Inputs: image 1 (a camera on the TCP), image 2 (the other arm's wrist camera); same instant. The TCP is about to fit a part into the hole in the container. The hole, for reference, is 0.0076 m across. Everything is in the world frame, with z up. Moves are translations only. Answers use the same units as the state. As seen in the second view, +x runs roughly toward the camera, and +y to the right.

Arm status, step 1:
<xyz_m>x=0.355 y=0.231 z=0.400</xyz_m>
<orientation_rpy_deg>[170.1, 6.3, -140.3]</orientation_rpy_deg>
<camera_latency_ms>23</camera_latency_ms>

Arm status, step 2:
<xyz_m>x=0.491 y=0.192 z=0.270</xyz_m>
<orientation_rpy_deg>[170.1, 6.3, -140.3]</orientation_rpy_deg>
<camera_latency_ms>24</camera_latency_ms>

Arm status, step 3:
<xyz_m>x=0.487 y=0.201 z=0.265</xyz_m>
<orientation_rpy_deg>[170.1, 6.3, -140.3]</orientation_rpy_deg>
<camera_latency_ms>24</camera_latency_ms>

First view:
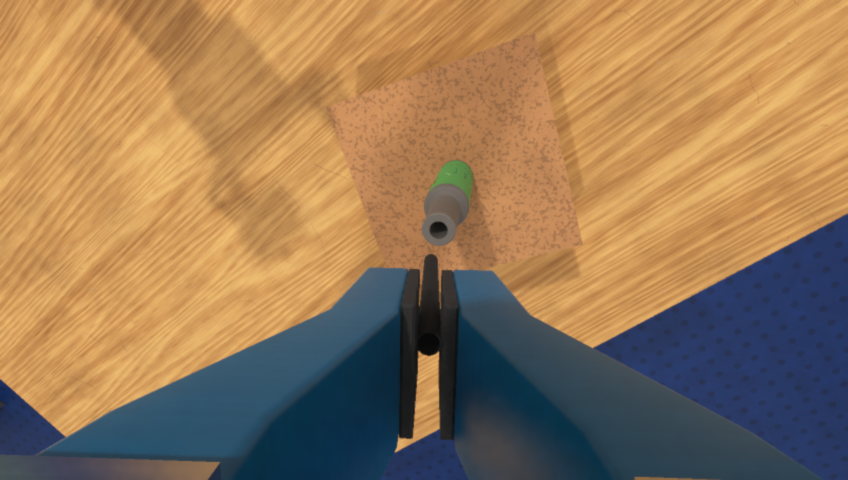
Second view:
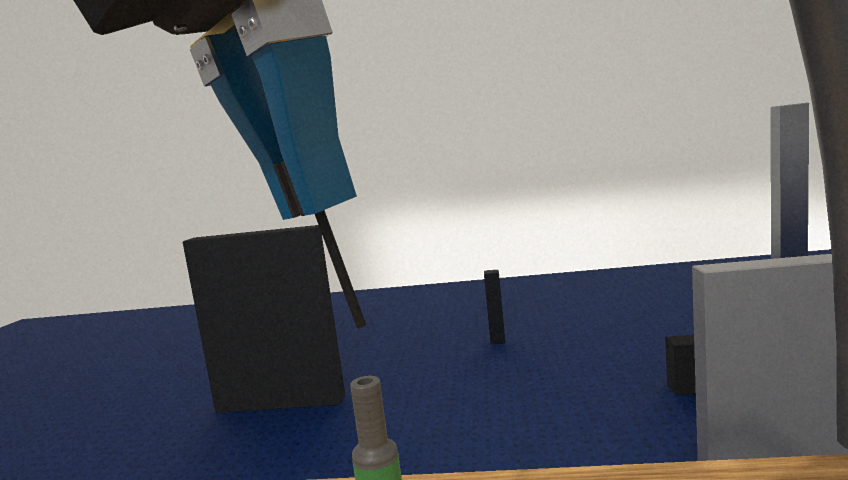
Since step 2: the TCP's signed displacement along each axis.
x=-0.004 y=0.009 z=-0.005
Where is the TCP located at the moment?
x=0.487 y=0.201 z=0.265
